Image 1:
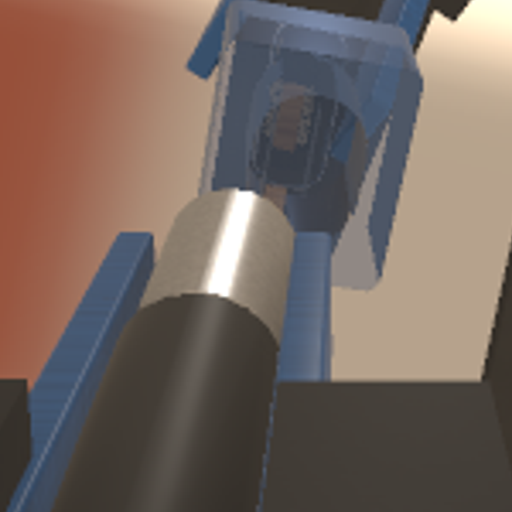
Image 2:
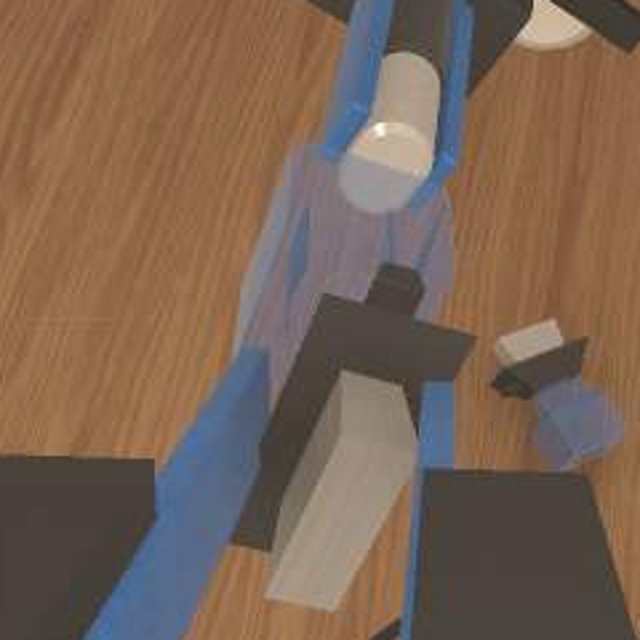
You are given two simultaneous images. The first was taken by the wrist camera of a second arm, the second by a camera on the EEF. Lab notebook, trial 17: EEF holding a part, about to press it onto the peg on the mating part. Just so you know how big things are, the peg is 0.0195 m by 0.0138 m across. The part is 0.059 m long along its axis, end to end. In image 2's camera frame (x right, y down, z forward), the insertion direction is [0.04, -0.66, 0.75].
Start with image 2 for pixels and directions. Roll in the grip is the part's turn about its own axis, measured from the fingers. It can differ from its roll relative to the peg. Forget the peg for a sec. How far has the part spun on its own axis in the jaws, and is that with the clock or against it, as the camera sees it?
21 degrees with the clock
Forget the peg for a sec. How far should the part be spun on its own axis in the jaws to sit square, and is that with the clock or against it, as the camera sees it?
21 degrees against the clock
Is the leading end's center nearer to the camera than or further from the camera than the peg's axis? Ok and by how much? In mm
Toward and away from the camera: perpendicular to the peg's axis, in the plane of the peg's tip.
3.9 mm nearer
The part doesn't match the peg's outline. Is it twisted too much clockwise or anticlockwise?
anticlockwise
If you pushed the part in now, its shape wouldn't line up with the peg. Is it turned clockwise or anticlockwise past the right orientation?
It's turned anticlockwise past it.
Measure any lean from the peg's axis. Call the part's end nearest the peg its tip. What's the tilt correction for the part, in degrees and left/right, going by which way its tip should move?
6° right
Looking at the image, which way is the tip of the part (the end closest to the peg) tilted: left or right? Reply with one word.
left
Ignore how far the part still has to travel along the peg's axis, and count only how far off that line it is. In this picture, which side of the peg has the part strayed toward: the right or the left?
It has strayed toward the left.
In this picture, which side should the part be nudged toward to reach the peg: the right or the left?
It should be nudged toward the right.
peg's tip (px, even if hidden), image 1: (234, 271)
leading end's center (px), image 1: (306, 171)
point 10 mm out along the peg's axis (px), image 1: (243, 238)
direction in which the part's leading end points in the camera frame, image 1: [0.08, 0.43, -0.90]
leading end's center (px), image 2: (341, 241)
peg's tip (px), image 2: (384, 173)
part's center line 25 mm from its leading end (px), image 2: (340, 343)
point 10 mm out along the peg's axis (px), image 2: (379, 203)
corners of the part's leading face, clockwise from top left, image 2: (296, 135), (451, 186), (381, 333), (238, 293)
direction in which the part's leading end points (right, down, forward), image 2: [-0.06, -0.67, 0.74]
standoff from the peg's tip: 29.0 mm
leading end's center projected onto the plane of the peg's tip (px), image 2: (360, 148)
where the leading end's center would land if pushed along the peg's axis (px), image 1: (291, 256)
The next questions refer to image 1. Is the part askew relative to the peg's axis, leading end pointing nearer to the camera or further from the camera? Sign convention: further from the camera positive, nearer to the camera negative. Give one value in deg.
1
